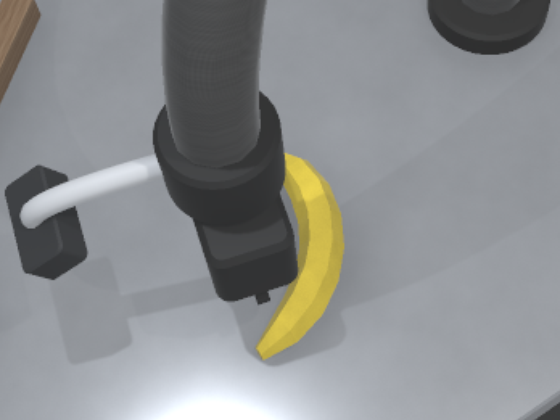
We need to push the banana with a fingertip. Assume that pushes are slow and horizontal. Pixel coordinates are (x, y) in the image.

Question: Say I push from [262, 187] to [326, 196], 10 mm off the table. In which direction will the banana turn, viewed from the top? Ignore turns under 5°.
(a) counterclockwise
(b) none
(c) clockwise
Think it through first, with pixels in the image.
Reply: In the image, it goes mostly right.
The center of mass is at [308, 247].
The push's line passes above the center of mass.
Pushing right, above the center of mass, turns it clockwise.
Answer: c
